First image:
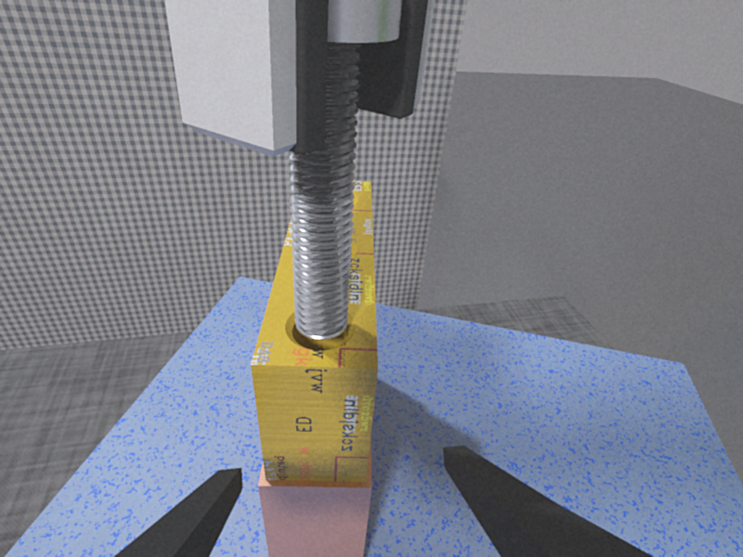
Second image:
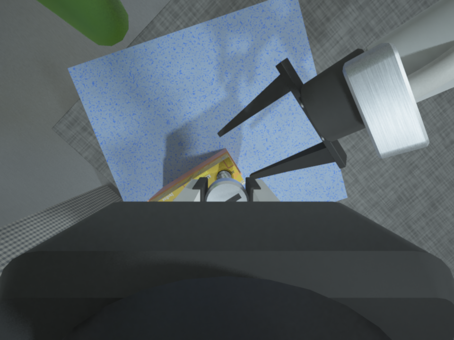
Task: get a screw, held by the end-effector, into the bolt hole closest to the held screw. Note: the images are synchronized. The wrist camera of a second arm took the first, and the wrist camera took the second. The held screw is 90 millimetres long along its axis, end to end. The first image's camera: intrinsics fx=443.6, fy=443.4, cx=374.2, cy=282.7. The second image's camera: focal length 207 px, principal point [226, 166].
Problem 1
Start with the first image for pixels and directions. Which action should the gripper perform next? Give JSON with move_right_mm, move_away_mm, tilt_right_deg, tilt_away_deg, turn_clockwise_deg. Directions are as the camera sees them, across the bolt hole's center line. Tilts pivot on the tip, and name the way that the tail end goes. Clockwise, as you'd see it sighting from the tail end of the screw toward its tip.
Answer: {"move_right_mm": -0.2, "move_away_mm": 0.2, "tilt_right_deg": 0, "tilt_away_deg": 0, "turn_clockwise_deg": 0}
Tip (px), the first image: [321, 323]
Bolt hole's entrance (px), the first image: [320, 325]
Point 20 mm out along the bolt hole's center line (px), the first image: [320, 271]
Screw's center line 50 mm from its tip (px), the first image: [322, 163]
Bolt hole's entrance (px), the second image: [224, 177]
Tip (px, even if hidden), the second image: [224, 177]
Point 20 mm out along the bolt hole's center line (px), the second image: [224, 181]
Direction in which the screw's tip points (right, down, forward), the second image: [-0.03, -0.14, 0.99]
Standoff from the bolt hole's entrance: 1 mm
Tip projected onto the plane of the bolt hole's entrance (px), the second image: [224, 177]
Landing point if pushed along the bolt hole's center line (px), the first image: [321, 326]
